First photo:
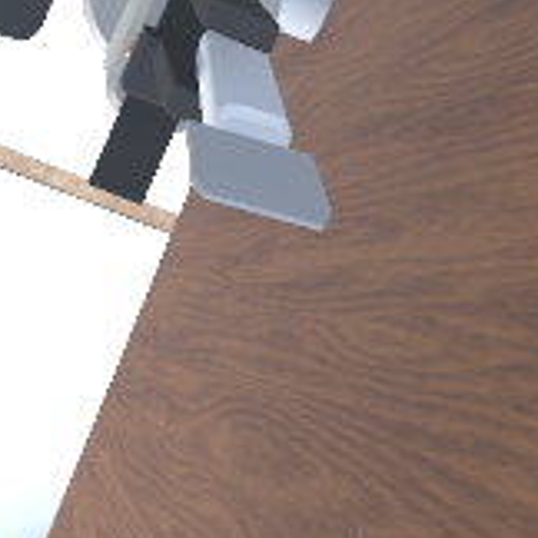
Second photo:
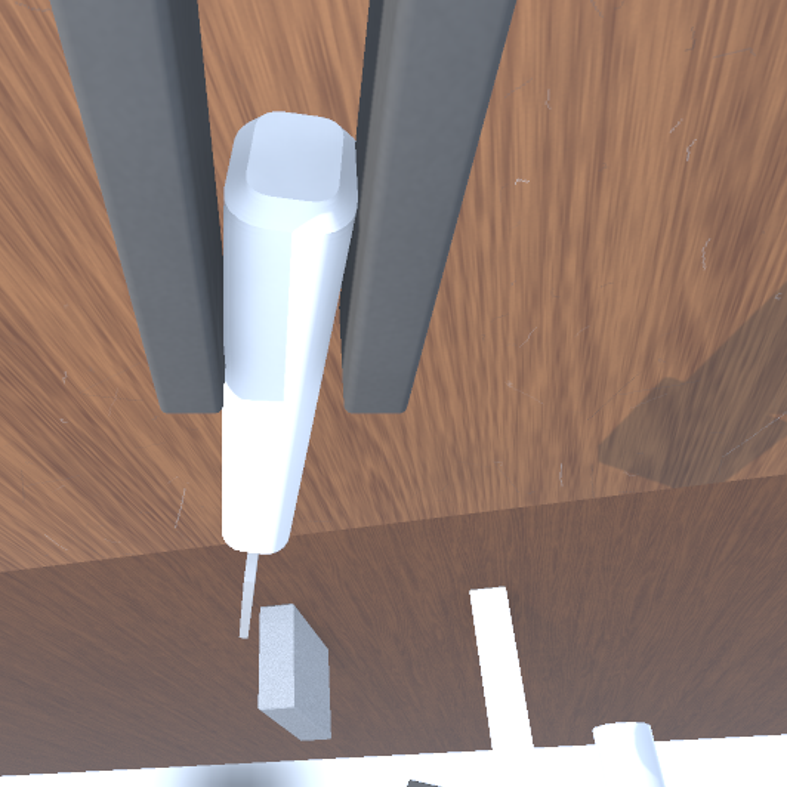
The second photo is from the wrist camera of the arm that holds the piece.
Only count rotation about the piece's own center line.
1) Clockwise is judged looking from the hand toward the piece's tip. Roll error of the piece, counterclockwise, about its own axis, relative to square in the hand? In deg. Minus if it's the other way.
-6

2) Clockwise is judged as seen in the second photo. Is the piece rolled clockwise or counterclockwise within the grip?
Clockwise

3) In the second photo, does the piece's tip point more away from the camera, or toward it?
Away

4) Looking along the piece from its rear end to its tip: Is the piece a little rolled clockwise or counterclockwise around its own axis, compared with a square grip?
Clockwise
